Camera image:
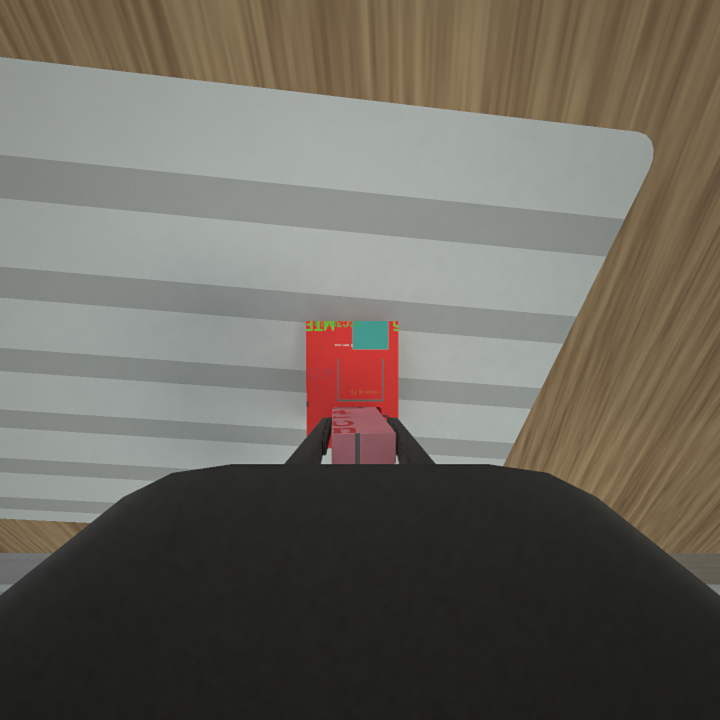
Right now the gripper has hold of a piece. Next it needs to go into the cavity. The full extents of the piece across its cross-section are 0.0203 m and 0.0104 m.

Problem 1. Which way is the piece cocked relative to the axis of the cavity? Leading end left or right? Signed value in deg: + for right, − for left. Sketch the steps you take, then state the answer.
Leading end at [354, 418]
30 mm back along its center line: [360, 437]
If it were straight, that would be at [352, 437]
The difference has a component of 7.4 px right
At about 2.8 px/mm, that's 7.4 / 2.8 = 2.6 mm
Its tail end leans asin(2.6 / 30) = 5° that way, so its leading end points left
Final answer: -5
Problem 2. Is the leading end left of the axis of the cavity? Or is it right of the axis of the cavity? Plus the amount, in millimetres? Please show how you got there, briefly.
Leading end at [354, 418], cavity at [358, 419]
Gap along the axis ≈ 2.1 mm
Pushed straight in, it lands at [354, 417]
Its miss has a component of 3.9 px left
Scale that way ≈ 2.13 px/mm
Offset = 3.9 / 2.13 = 1.8 mm
Final answer: 1.8 mm left
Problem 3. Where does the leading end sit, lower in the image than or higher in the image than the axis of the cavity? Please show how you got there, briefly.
Leading end at [354, 418], cavity at [358, 419]
Gap along the axis ≈ 2.1 mm
Pushed straight in, it lands at [354, 417]
Its miss has a component of 2.0 px up in the image
Scale that way ≈ 2.12 px/mm
Offset = 2.0 / 2.12 = 0.9 mm
Final answer: higher
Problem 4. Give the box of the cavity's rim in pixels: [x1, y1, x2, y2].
[335, 406, 381, 432]
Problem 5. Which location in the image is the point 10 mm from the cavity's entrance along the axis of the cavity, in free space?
[358, 424]
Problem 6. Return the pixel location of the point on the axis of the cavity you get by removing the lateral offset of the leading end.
[358, 420]
